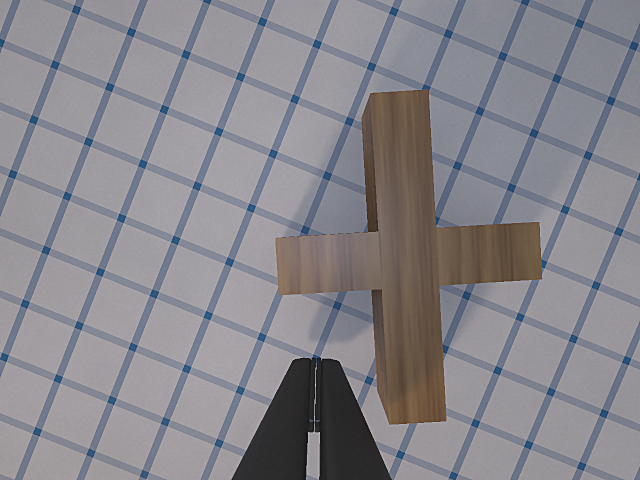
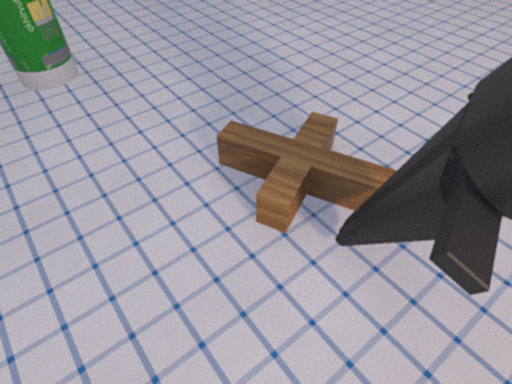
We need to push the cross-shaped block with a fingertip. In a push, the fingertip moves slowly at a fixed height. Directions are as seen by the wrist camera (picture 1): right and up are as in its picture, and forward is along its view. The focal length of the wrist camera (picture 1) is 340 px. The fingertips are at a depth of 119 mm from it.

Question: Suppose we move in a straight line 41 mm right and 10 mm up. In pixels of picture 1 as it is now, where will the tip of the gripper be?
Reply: (434, 333)

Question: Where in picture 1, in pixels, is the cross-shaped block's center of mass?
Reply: (400, 256)

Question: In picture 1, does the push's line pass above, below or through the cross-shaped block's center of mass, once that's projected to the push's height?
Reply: Below it

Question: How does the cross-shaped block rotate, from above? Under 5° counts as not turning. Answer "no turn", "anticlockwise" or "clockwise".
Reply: anticlockwise

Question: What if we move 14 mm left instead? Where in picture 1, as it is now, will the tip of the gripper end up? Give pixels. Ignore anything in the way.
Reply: (276, 362)

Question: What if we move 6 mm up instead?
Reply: (316, 344)
